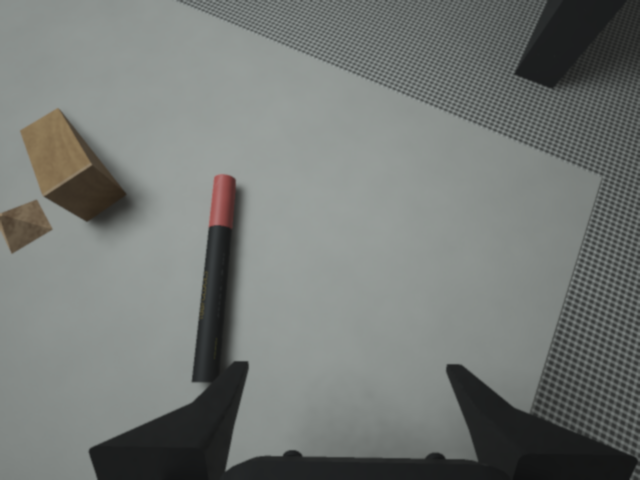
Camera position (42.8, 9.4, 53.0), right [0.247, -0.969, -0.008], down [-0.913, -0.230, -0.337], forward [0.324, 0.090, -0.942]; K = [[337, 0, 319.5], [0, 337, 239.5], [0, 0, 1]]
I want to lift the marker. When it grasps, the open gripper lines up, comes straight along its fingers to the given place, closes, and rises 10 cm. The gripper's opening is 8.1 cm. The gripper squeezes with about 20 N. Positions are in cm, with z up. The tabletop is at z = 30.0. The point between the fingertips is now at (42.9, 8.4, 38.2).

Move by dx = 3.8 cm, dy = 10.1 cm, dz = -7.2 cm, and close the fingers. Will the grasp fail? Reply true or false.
false

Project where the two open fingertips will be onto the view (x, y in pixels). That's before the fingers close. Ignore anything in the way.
(146, 266) and (266, 267)

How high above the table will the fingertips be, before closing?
1.1 cm

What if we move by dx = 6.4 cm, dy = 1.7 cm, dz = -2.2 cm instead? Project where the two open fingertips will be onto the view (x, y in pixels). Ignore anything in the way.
(264, 232) and (414, 234)

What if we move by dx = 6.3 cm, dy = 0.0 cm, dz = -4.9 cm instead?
(298, 256) and (431, 257)

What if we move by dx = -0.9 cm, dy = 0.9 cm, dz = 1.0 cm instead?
(212, 382) and (426, 385)

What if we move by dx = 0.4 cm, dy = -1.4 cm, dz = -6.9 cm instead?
(295, 362) and (430, 363)

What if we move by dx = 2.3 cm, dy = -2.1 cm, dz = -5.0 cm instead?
(314, 331) and (457, 333)

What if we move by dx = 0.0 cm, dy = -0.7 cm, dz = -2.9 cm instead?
(274, 367) and (439, 369)

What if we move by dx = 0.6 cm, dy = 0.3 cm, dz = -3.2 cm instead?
(260, 350) and (420, 352)

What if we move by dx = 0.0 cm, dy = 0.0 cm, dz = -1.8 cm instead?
(257, 364) and (432, 366)
